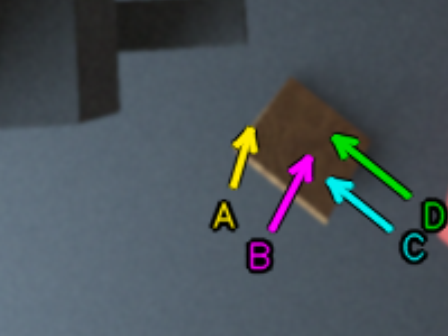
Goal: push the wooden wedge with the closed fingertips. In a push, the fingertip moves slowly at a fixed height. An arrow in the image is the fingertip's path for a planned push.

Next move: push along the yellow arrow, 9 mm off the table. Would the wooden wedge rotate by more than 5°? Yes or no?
Yes
